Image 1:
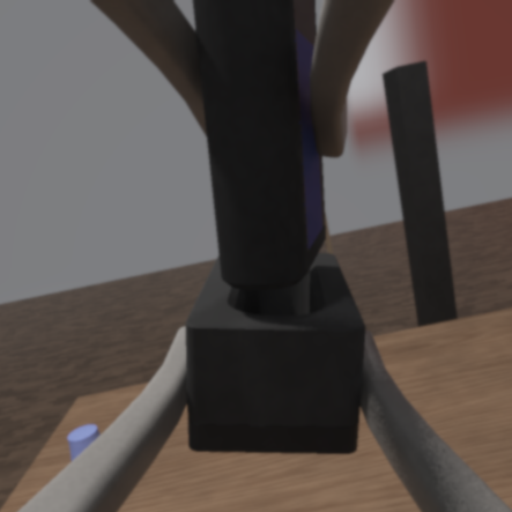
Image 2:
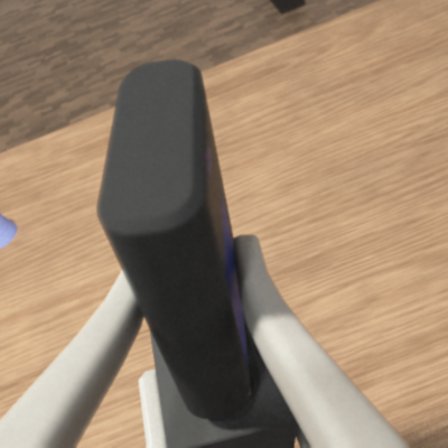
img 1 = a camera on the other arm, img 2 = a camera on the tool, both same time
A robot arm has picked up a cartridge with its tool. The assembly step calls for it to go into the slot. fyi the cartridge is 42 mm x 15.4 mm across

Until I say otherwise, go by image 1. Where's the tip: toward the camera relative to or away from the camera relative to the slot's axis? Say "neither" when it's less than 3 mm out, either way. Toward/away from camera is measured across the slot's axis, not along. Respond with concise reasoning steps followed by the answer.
Image 1: tip at x=280, y=261, slot at x=276, y=280
Image 2: tip at x=215, y=333, slot at x=208, y=326
Let g be the gap along the axis, d the offset away from image 1's camera, and s the offset to the right in image 1
s ≈ 0.7 mm
In image 1 it looks 4.0 mm out along the axis: 0.96 g + 0.27 d = 4.0
In image 2 it looks -2.0 mm out along the axis: 0.52 g + 0.85 d + 0.08 s = -2.0
Solving: g = 5.9 mm, d = -6.0 mm
Answer: toward
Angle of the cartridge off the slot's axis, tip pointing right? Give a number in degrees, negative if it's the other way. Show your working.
Tip at x=280, y=261
30 mm back along its center line: x=269, y=107
If it were straight, that would be at x=284, y=107
The difference has a component of 14.7 px left
At about 5.3 px/mm, that's 14.7 / 5.3 = 2.8 mm
Its rear end leans asin(2.8 / 30) = 5° that way, so its tip points right
Answer: 5
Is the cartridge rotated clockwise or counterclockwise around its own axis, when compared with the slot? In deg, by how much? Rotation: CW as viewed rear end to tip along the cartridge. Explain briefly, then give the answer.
Across its tip, its midline runs from x=250, y=261 to x=311, y=260
Matched to the slot, that would run from x=250, y=263 to x=311, y=259
So it's rolled about 11° clockwise
Answer: 11 degrees clockwise
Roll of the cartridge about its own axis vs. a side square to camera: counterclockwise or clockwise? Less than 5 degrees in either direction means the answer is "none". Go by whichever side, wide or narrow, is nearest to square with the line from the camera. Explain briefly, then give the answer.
Across its tip, its midline runs from x=250, y=261 to x=311, y=260
Square to the camera, that would run from x=250, y=263 to x=311, y=259
So it's rolled about 12° clockwise
Answer: clockwise
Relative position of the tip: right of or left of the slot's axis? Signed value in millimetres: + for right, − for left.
0.7
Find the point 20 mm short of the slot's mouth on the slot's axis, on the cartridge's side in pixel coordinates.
x=279, y=187
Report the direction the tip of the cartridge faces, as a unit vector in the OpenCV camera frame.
[0.07, 0.96, 0.28]
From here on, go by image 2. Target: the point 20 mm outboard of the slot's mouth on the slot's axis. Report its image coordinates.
x=203, y=281
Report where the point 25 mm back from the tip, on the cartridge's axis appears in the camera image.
x=197, y=275
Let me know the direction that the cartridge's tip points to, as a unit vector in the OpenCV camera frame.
[0.15, 0.70, 0.69]
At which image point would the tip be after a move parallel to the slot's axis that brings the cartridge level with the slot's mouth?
x=216, y=345
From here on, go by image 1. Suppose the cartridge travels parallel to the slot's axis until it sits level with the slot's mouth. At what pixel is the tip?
x=280, y=288
